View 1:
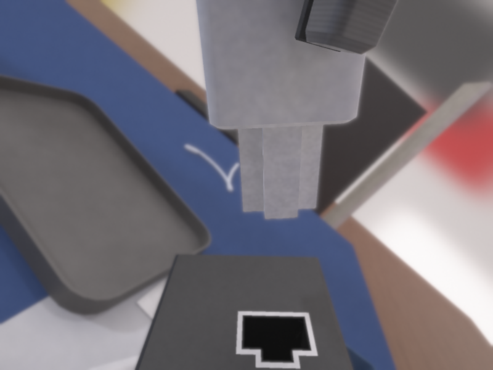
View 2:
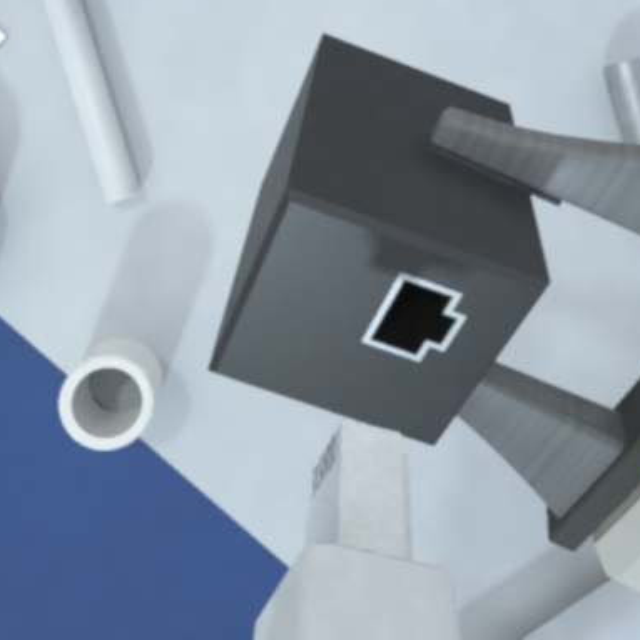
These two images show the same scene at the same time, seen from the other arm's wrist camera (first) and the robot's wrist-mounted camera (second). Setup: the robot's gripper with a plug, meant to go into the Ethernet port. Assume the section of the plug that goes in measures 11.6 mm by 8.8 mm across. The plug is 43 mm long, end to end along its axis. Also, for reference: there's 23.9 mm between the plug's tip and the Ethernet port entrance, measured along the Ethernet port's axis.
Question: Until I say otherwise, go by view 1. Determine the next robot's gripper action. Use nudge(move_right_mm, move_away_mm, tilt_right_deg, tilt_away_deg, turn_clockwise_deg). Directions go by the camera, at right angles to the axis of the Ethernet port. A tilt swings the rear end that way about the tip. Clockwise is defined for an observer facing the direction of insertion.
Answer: nudge(1.4, -6.5, 3, 5, 2)
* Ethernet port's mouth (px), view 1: (275, 332)
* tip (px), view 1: (277, 200)
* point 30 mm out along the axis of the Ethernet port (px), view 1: (287, 184)
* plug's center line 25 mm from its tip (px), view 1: (278, 33)
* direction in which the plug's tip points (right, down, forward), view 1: [0.05, 0.87, 0.50]
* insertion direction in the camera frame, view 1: [-0.02, 0.90, 0.43]
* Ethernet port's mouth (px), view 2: (410, 318)
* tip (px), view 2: (353, 454)
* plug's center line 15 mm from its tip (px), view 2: (350, 596)
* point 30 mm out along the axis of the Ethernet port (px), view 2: (410, 520)
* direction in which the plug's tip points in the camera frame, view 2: [0.05, -0.58, 0.81]
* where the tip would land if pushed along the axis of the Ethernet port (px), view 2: (364, 305)
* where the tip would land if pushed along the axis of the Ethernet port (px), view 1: (270, 303)
